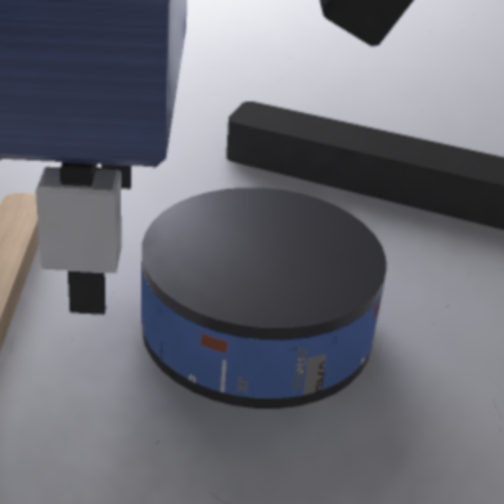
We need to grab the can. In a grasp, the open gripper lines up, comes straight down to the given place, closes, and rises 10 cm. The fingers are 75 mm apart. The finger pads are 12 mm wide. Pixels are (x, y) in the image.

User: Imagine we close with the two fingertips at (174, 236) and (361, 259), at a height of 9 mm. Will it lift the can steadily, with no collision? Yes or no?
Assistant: No
